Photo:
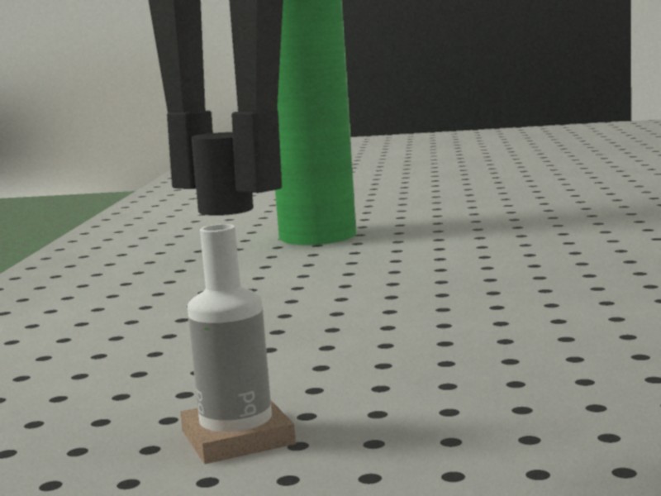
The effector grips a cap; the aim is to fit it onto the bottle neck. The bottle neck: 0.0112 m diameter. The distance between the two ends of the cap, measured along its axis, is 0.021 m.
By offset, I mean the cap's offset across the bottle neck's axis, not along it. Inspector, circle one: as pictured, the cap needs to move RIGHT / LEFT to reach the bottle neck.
Left
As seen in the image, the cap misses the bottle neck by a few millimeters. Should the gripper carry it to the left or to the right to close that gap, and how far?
To the left, 2.9 mm
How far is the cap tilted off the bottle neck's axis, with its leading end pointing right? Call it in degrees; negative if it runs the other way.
-1
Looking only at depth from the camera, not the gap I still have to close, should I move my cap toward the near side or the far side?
Toward the far side.
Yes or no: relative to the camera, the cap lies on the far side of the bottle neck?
No
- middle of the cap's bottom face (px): (225, 210)
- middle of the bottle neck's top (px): (217, 227)
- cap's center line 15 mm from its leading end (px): (221, 156)
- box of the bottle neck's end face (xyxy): [200, 223, 235, 231]
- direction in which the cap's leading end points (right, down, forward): [0.06, 0.97, 0.22]
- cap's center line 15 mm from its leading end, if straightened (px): (220, 156)
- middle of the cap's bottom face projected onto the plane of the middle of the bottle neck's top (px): (229, 253)
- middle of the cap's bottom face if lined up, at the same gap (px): (213, 189)
